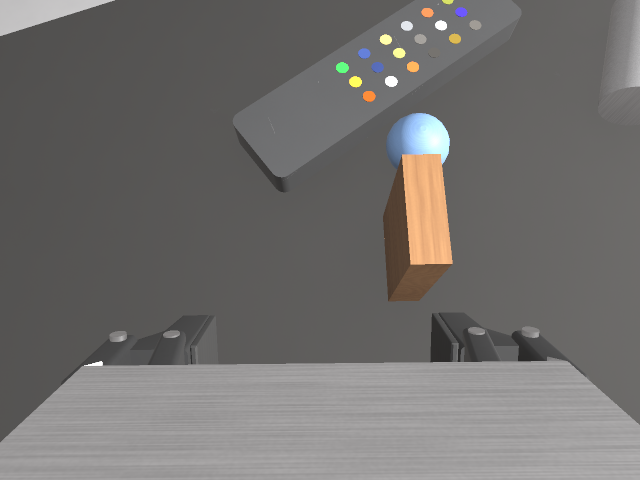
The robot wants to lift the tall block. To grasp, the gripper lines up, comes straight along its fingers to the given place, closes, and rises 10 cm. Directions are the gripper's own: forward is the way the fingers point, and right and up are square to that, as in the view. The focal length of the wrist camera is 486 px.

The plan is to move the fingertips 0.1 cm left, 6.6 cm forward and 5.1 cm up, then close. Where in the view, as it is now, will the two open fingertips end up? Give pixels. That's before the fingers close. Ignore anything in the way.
[240, 177] and [399, 175]

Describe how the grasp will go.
A finger hits the tall block on the way in.

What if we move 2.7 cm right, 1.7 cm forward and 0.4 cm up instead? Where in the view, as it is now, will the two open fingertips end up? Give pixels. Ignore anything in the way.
[300, 313] and [494, 311]

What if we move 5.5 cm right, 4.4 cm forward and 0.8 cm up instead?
[369, 281] and [538, 279]
